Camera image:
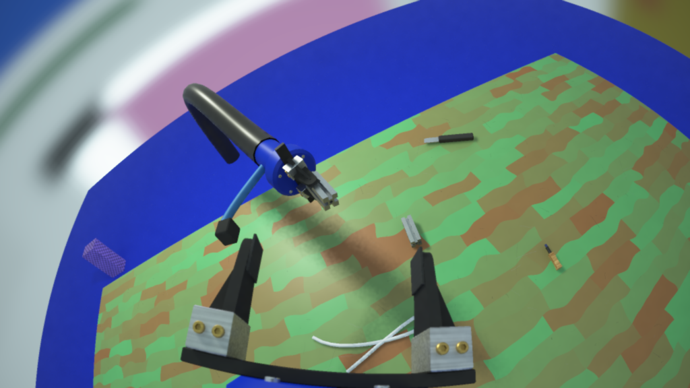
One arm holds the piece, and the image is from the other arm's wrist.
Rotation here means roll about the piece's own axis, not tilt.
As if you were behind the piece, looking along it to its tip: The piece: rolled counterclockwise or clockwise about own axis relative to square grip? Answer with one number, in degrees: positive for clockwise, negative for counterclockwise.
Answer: -15
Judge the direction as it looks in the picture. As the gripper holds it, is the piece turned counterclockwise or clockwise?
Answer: Clockwise
